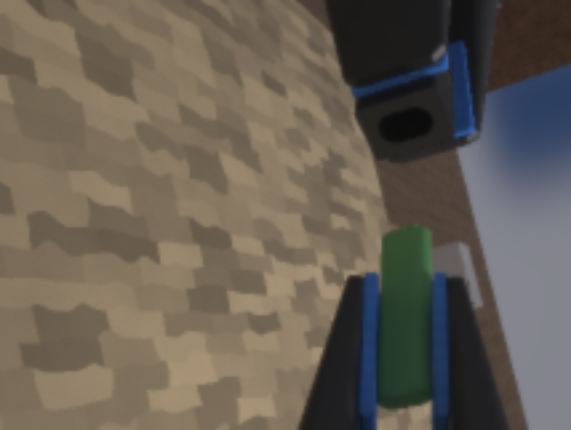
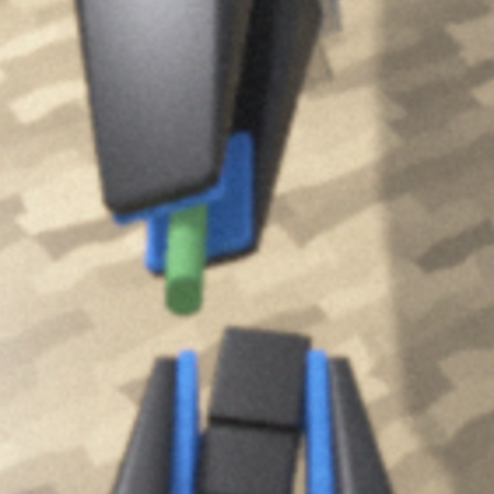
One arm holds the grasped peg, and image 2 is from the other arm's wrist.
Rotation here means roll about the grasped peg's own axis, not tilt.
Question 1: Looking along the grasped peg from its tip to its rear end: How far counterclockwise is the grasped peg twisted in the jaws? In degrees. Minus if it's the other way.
-27
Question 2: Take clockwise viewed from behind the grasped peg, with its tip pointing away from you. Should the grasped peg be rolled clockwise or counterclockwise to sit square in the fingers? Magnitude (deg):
clockwise, 27 deg
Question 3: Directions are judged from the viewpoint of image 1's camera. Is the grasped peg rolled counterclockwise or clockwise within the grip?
counterclockwise
